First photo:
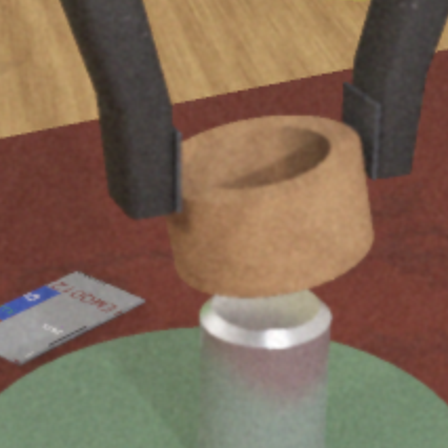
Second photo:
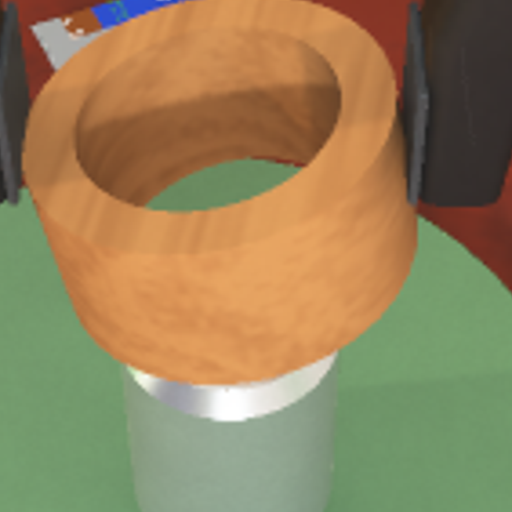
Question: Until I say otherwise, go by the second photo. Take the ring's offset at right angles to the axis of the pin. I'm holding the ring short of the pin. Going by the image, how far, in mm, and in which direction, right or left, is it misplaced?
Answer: 1.4 mm, right
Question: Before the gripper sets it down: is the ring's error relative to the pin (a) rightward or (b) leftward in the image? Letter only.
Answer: a
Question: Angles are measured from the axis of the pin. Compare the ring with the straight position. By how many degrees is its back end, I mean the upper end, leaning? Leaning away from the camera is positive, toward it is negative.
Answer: +4°
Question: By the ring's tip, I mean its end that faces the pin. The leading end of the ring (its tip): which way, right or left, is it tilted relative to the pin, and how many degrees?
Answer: Right, 10°
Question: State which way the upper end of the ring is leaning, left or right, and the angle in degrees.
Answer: Left, 10 degrees
